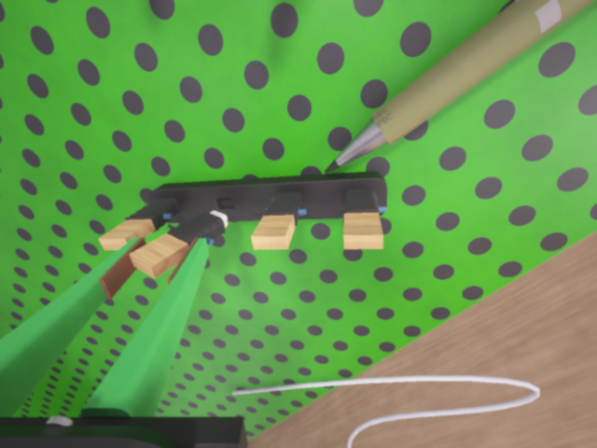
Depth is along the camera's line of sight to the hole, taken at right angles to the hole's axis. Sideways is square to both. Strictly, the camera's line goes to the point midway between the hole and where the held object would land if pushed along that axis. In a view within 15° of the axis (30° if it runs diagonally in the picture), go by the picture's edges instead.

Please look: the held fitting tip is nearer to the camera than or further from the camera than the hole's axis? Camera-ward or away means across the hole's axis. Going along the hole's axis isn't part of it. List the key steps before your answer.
Tip at (220, 218), hole at (224, 204)
Gap along the axis ≈ 10.0 mm
Pushed straight in, it lands at (227, 210)
Its miss has a component of 3.7 px further from the camera
Scale that way ≈ 1.26 px/mm
Offset = 3.7 / 1.26 = 2.9 mm
=> Further
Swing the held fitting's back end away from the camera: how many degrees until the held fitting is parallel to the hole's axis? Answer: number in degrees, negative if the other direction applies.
-15
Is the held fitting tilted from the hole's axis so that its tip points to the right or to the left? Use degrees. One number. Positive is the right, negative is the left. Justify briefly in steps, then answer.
Tip at (220, 218)
50 mm back along its center line: (145, 264)
If it were straight, that would be at (174, 270)
The difference has a component of 26.2 px to the left
At about 2.25 px/mm, that's 26.2 / 2.25 = 11.6 mm
Its back end leans asin(11.6 / 50) = 13° that way, so its tip points to the right
=> 13
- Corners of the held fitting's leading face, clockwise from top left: (213, 210), (226, 215), (227, 226), (214, 220)
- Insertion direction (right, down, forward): [0.16, -0.47, 0.87]
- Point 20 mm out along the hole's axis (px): (210, 218)
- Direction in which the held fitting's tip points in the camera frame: [0.48, -0.44, 0.76]
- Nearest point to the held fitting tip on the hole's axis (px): (218, 211)
